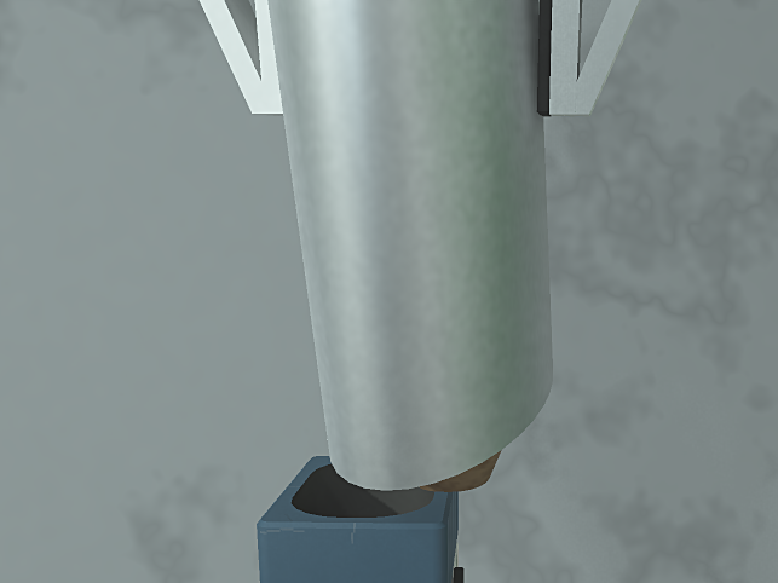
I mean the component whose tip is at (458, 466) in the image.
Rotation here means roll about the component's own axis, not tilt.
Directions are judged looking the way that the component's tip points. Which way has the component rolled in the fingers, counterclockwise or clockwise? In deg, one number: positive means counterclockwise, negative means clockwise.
-3
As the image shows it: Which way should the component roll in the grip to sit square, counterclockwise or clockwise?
Counterclockwise
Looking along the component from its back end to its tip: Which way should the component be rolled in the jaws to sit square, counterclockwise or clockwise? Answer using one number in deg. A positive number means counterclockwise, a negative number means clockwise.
3
